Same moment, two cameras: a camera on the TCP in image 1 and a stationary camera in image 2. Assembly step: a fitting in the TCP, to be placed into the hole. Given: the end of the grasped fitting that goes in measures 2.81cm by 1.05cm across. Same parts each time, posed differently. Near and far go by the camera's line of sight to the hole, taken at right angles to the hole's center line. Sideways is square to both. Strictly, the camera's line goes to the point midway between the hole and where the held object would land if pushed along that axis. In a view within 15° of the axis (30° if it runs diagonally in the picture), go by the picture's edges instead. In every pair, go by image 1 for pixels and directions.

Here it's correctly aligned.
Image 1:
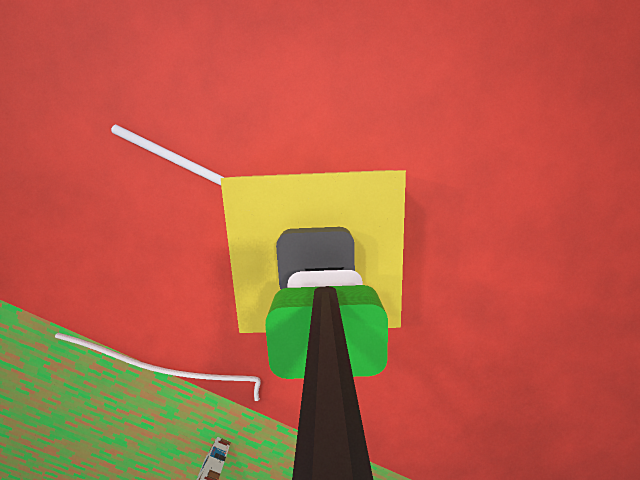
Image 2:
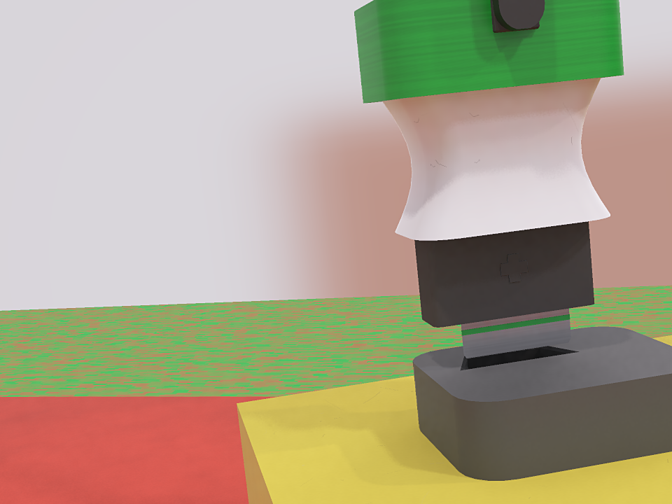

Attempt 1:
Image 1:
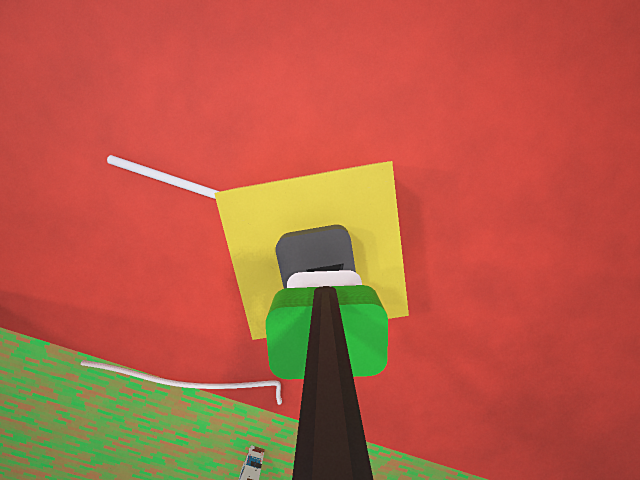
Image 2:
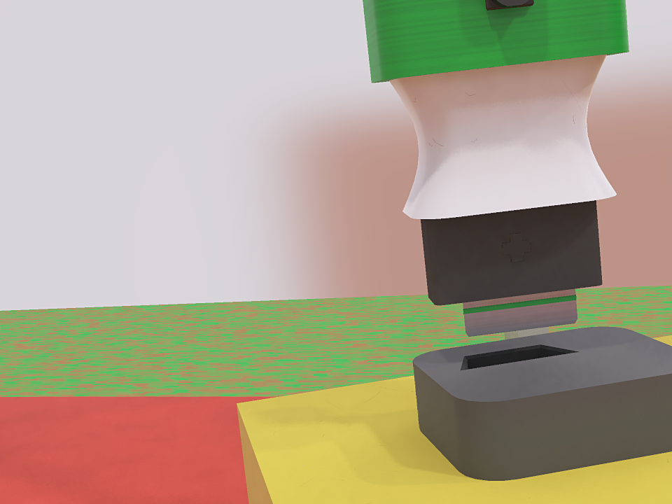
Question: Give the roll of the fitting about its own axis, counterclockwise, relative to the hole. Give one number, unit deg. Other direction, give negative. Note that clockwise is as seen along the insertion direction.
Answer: -8
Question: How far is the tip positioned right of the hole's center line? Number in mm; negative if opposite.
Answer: -2
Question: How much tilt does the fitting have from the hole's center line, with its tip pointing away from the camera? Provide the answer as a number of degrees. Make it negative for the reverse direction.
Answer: +1
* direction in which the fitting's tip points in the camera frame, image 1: [-0.01, -0.23, 0.97]
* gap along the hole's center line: 7 mm

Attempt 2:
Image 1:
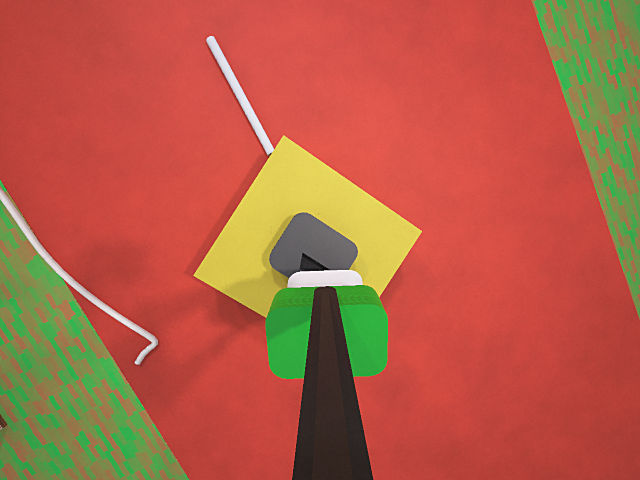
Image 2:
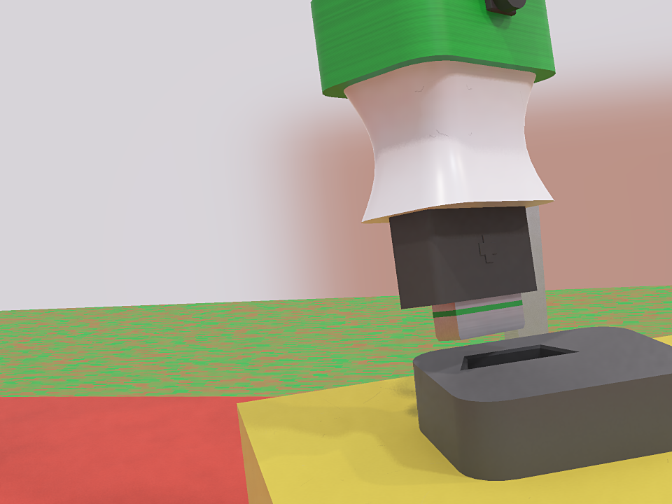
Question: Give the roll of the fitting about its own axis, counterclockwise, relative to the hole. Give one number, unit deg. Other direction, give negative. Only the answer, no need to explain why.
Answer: +36
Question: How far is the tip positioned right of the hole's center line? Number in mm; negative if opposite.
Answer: +7
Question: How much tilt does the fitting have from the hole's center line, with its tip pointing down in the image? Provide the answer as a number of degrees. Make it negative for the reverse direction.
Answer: -9
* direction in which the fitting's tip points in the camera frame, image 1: [0.00, -0.24, 0.97]
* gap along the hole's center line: 6 mm

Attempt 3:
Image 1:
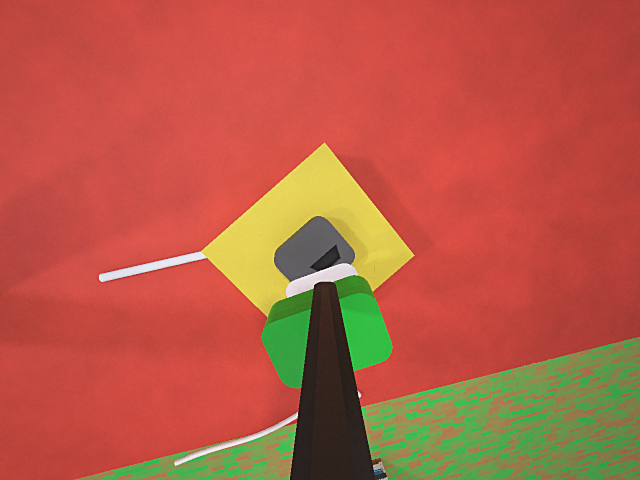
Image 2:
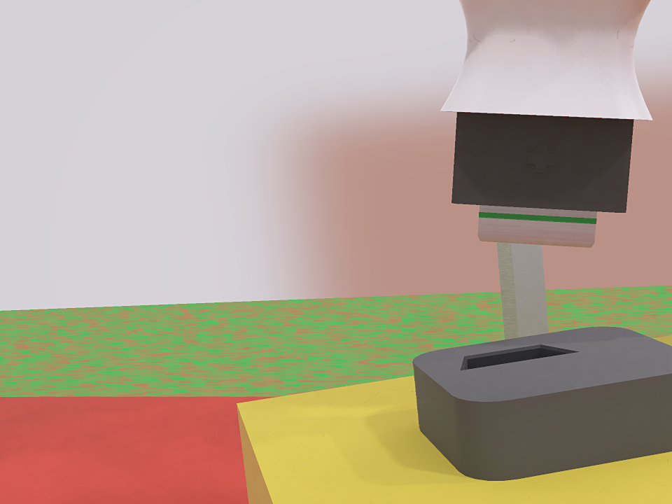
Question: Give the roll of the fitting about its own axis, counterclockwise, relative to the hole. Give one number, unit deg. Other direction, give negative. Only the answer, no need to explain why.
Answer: -20
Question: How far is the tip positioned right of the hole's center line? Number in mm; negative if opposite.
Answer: -8
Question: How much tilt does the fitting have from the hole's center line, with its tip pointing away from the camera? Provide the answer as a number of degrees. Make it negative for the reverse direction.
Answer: 0
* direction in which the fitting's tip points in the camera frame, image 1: [0.00, -0.24, 0.97]
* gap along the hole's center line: 28 mm
